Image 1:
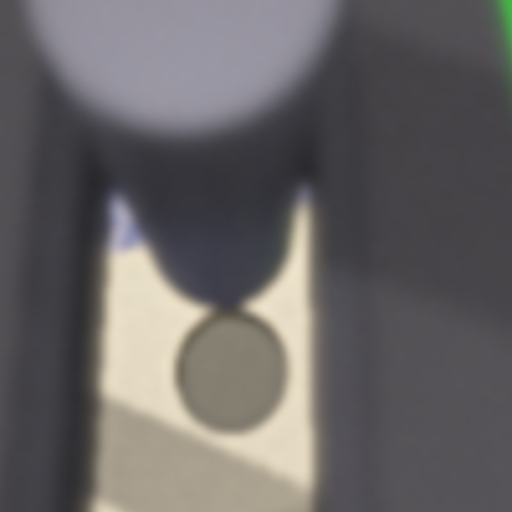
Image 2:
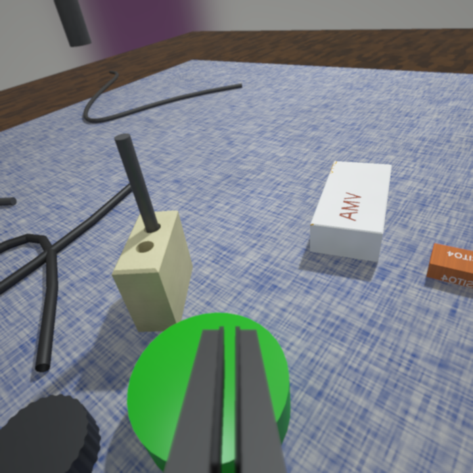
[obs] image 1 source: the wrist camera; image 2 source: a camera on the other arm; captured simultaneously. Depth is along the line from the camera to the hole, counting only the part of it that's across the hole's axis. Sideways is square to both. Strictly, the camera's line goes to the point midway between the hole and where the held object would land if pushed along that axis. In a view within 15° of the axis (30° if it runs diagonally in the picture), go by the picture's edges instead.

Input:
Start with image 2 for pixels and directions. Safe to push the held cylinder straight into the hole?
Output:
No. Shift the held cylinder 2.6 mm left and 2.3 mm away from the camera. Then push it straight in.
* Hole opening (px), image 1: x=232, y=370
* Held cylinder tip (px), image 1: x=220, y=229
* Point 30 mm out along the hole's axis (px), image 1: x=227, y=356
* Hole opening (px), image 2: x=144, y=246
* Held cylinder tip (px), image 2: x=80, y=44
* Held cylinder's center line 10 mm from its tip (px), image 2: x=67, y=4
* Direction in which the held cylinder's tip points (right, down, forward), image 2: [0.11, 0.78, 0.61]
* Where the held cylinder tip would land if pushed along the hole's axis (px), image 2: x=151, y=247
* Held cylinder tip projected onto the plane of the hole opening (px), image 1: x=234, y=316
